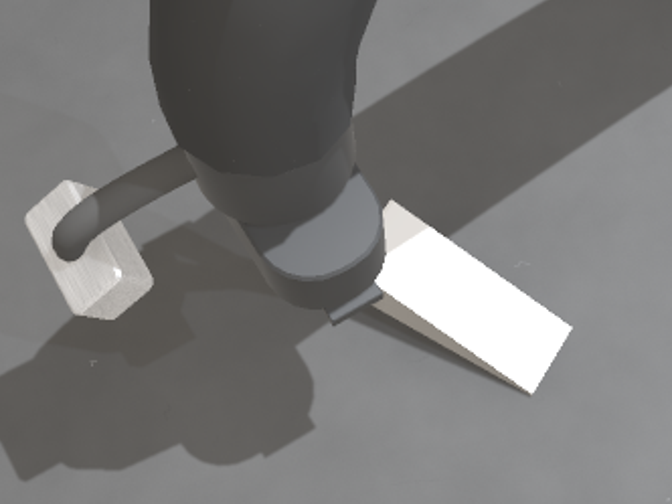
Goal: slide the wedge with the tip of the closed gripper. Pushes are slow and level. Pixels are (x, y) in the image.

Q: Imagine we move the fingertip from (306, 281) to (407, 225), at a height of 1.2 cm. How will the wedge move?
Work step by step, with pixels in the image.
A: In the image, it goes mostly right.
The center of mass is at (435, 287).
The push's line passes above the center of mass.
Pushing right, above the center of mass, turns it clockwise.
Answer: It slides, and turns clockwise by about 15° (seen from above).
